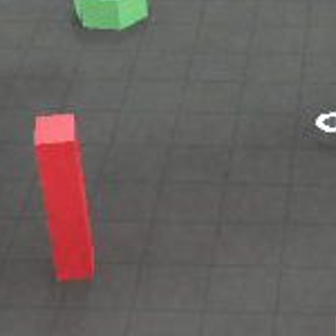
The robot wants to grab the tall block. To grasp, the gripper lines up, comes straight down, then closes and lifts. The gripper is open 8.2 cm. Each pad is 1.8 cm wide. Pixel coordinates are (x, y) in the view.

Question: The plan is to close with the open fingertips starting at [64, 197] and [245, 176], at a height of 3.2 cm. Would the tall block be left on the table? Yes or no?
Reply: Yes
